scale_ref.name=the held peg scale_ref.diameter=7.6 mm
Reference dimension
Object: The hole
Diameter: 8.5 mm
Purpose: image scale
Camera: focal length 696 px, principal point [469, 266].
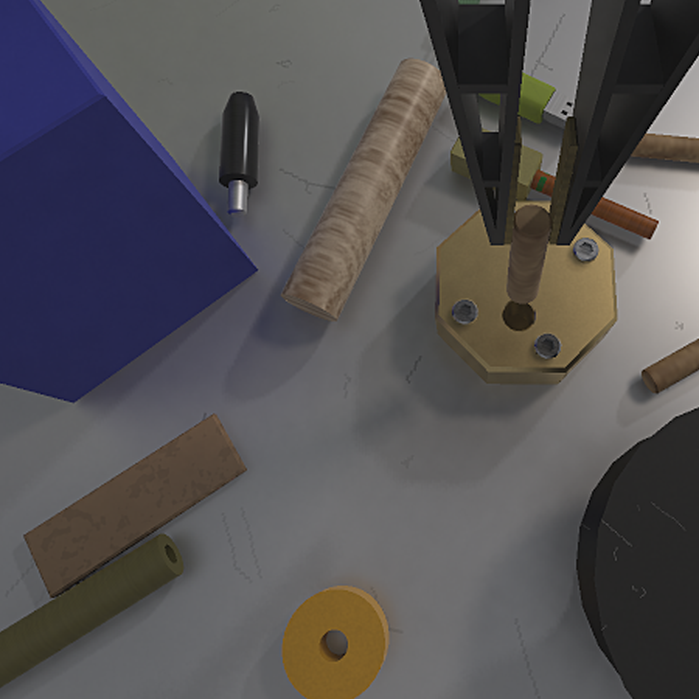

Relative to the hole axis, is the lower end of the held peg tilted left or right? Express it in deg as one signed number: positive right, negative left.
2
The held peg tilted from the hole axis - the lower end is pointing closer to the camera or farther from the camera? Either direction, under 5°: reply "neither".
Closer
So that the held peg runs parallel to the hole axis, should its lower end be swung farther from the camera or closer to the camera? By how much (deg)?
Farther, 6°
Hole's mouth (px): [518, 315]
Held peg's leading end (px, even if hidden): [522, 289]
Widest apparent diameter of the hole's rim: 32 px
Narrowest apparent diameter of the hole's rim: 31 px
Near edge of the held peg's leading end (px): [519, 302]
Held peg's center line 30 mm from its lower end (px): [531, 227]
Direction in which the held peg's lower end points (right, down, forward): [0.01, 0.44, 0.90]
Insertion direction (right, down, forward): [0.00, 0.33, 0.94]
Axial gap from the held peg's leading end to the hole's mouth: 21.9 mm
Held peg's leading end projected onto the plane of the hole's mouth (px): [516, 314]
